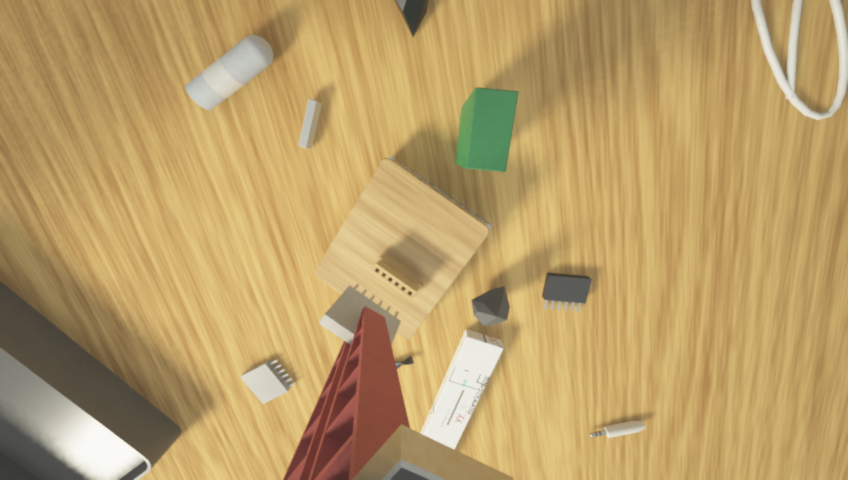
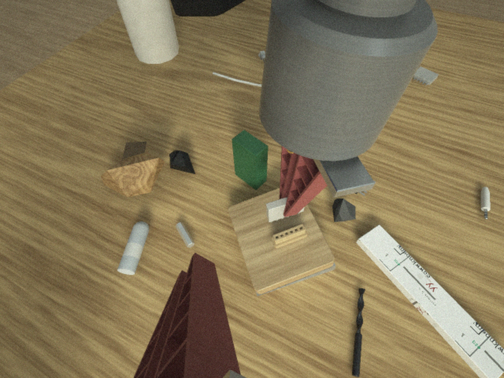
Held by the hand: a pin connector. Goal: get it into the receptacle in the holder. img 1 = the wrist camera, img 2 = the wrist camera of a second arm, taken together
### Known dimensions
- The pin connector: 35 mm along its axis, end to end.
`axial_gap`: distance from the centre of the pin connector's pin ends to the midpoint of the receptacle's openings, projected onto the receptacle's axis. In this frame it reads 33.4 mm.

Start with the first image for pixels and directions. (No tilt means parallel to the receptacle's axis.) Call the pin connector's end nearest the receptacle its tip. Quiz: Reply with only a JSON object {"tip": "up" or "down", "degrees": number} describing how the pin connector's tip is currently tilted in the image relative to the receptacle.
{"tip": "up", "degrees": 7}
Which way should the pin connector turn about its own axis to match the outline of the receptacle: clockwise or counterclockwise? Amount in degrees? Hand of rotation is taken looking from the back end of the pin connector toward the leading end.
counterclockwise, 2°
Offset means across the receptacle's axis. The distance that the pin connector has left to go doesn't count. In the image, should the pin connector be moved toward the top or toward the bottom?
Bottom
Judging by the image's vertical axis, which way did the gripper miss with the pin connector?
Up
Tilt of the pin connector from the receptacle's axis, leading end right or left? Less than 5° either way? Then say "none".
none
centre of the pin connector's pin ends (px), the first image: (377, 299)
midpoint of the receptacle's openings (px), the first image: (393, 281)
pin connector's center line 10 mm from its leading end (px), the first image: (371, 308)
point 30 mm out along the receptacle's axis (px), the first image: (380, 299)
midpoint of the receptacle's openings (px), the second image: (288, 232)
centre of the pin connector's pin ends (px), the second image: (284, 217)
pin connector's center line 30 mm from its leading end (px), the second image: (285, 203)
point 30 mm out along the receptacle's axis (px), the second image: (287, 219)
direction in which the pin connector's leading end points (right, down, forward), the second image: [0.07, 0.45, 0.89]
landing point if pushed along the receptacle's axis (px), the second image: (287, 232)
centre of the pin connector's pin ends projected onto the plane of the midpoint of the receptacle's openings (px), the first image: (392, 279)
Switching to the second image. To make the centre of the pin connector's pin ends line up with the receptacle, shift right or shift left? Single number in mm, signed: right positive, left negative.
1.7
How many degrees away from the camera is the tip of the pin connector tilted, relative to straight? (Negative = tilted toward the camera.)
5°
